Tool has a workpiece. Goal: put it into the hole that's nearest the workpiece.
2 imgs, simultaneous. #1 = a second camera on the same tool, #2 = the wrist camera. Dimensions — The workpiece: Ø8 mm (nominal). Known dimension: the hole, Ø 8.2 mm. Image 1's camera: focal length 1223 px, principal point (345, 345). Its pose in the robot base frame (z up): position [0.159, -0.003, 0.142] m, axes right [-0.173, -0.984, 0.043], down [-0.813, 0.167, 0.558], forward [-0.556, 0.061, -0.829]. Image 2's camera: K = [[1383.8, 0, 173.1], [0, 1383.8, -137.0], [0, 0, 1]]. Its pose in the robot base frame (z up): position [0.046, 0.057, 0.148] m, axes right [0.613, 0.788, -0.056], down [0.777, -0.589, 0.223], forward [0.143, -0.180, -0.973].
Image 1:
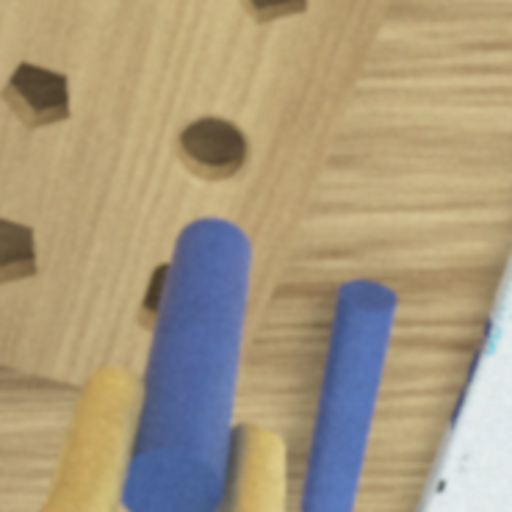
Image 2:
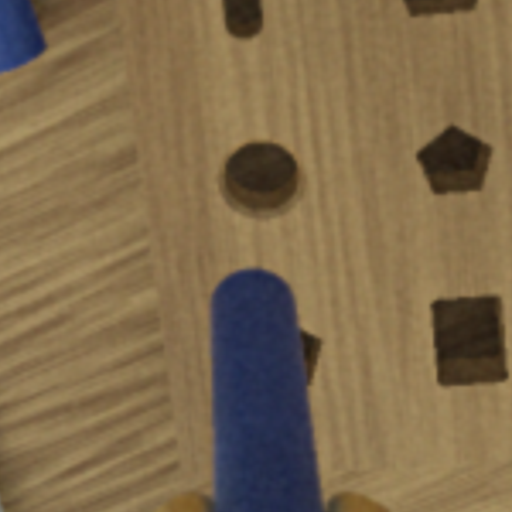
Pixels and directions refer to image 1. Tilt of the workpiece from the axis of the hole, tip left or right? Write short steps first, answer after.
Tip at (212, 252)
30 mm back along its center line: (181, 428)
If it were straight, that would be at (195, 434)
The difference has a component of 14.7 px left
At about 12.43 px/mm, that's 14.7 / 12.43 = 1.2 mm
Its rear end leans asin(1.2 / 30) = 2° that way, so its tip points right
=> Right
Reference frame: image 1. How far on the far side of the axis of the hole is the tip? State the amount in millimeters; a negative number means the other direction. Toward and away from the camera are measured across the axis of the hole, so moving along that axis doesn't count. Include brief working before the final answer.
Image 1: tip at (212, 252), hole at (211, 153)
Image 2: tip at (252, 307), hole at (261, 178)
Let g be the gap along the axis, d the offset away from image 1's camera, and s the offset to the right in image 1
s ≈ 1.2 mm
In image 1 it looks 9.9 mm out along the axis: 0.43 g + 0.9 d - 0.01 s = 9.9
In image 2 it looks 11.4 mm out along the axis: 0.43 g - 0.86 d + 0.27 s = 11.4
Solving: g = 24.4 mm, d = -0.7 mm
=> -0.7
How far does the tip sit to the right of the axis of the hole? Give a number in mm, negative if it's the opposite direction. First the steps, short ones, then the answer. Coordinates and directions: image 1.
Tip at (212, 252), hole at (211, 153)
Gap along the axis ≈ 24.5 mm
Pushed straight in, it lands at (222, 149)
Its miss has a component of 10.5 px right
Scale that way ≈ 8.52 px/mm
Offset = 10.5 / 8.52 = 1.2 mm
=> 1.2
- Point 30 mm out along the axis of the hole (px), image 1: (196, 283)
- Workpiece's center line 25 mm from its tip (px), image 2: (267, 489)
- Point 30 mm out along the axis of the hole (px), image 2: (264, 331)
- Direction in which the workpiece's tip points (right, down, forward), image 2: [0.01, -0.23, 0.97]
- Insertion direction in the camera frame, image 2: [0.06, -0.22, 0.97]
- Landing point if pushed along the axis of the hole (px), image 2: (252, 186)
